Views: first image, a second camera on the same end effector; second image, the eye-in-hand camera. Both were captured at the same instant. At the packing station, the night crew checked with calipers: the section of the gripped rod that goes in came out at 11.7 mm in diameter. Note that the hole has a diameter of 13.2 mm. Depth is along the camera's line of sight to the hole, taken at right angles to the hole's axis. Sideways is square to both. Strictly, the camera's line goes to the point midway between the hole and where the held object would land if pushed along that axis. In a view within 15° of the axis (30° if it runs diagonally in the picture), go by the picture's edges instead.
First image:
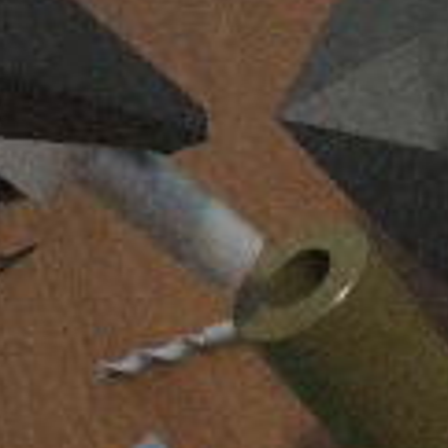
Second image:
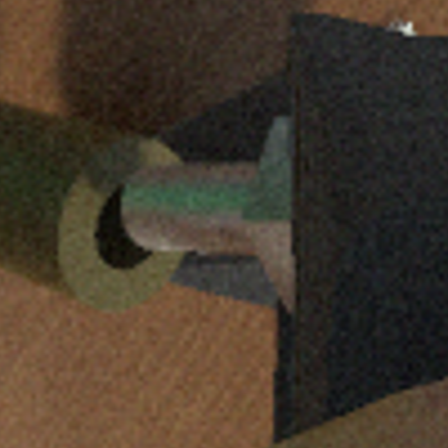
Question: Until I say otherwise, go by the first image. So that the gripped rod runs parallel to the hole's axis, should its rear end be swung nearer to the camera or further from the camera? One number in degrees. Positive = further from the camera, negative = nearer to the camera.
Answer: -6
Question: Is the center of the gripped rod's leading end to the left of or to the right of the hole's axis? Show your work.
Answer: Tip at (237, 262), hole at (296, 278)
Gap along the axis ≈ 8.2 mm
Pushed straight in, it lands at (266, 296)
Its miss has a component of 34.6 px to the left
Scale that way ≈ 6.23 px/mm
Offset = 34.6 / 6.23 = 5.6 mm
Answer: Left
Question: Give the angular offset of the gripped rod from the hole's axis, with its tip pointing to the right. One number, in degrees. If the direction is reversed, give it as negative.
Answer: 11
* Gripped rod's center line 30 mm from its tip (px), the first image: (90, 146)
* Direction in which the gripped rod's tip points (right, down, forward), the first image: [0.68, 0.54, 0.50]
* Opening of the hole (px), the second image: (130, 226)
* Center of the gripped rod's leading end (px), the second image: (155, 206)
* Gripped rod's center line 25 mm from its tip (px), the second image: (282, 208)
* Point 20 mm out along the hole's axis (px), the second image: (230, 258)
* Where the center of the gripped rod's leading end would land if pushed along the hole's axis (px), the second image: (116, 195)
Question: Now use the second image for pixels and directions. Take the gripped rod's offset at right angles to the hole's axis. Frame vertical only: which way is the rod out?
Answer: Toward the top
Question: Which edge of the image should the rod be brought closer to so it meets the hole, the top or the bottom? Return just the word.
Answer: bottom
